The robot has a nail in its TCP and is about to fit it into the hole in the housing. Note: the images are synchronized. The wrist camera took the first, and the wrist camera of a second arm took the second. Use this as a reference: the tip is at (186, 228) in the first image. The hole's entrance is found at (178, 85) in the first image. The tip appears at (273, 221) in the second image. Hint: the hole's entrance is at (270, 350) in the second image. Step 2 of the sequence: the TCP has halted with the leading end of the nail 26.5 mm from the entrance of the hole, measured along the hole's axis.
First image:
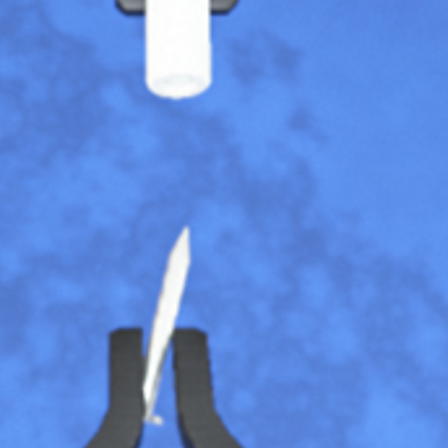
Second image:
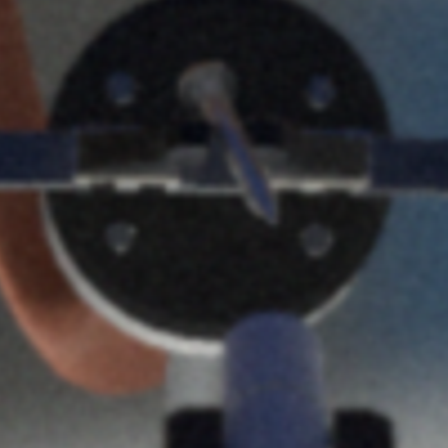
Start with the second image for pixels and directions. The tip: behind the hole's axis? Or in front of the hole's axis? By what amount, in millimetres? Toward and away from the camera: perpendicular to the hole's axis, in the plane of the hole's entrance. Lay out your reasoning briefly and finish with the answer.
The second image: tip at (273, 221), hole at (270, 350)
The first image: tip at (186, 228), hole at (178, 85)
Let g be the gap along the axis, d the offset away from the second image's camera, and s the offset to the right in the second image
s ≈ 1.2 mm
In the second image it looks 15.8 mm out along the axis: 0.61 g - 0.8 d = 15.8
In the first image it looks 24.1 mm out along the axis: 0.91 g - 0.4 d + 0.08 s = 24.1
Solving: g = 26.6 mm, d = 0.5 mm
Answer: 0.5 mm behind
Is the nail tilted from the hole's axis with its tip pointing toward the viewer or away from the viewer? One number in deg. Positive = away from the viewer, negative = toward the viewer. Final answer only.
1
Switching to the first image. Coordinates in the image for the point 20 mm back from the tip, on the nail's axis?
(159, 338)
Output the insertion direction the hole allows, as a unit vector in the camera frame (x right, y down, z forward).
[0.01, -0.99, 0.13]
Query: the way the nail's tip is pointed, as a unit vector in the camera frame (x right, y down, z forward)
[0.24, -0.96, 0.12]
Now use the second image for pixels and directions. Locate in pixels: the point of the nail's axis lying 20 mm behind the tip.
(232, 141)
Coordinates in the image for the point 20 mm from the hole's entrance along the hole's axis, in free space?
(265, 249)
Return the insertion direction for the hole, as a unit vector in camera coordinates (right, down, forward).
[-0.01, 0.65, -0.76]
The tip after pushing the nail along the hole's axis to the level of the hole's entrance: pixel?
(281, 352)
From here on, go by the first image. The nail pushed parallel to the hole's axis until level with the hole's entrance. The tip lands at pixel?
(185, 84)
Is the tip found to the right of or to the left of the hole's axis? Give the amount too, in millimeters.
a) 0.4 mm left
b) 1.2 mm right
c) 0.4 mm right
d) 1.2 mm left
b
